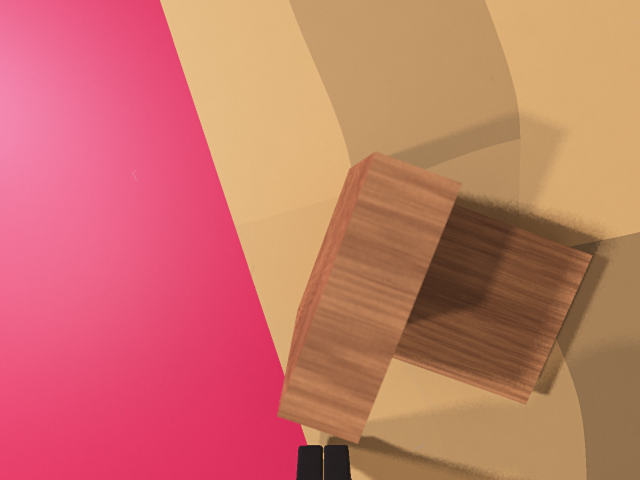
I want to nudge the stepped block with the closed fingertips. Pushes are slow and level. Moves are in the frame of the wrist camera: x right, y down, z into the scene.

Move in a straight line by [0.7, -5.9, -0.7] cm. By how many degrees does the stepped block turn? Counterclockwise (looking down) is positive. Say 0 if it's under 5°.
-15
